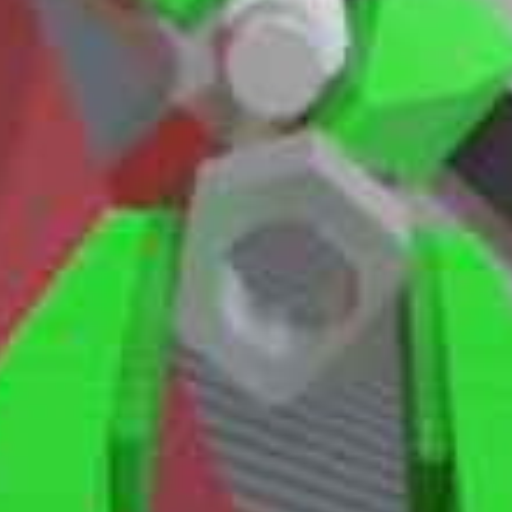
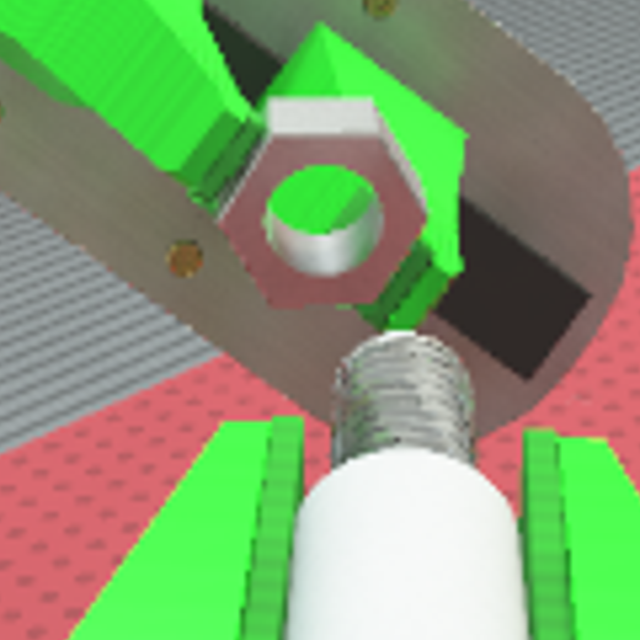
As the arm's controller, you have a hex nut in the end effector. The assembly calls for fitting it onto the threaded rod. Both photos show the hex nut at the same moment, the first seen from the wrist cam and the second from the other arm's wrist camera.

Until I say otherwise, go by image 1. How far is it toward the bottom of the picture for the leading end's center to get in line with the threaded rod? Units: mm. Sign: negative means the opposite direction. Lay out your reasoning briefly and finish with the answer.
Leading end at (290, 239), threaded rod at (275, 68)
Gap along the axis ≈ 30.9 mm
Pushed straight on, it lands at (295, 147)
Its miss has a component of 78.3 px toward the bottom of the picture
Scale that way ≈ 10.57 px/mm
Offset = 78.3 / 10.57 = 7.4 mm
Answer: -7.4
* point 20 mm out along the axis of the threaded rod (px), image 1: (269, 112)
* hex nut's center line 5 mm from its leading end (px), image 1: (289, 267)
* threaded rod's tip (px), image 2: (402, 390)
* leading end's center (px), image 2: (324, 220)
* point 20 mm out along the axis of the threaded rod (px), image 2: (399, 244)
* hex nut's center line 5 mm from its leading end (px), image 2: (321, 197)
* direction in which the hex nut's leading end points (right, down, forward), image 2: [0.04, 0.22, -0.98]
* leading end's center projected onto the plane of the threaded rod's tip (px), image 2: (312, 439)
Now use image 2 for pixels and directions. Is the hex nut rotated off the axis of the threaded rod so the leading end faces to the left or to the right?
right
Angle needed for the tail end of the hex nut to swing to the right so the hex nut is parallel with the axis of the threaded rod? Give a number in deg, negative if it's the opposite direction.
4
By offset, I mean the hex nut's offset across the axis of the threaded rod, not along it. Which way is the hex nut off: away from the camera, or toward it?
away
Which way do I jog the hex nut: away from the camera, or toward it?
toward
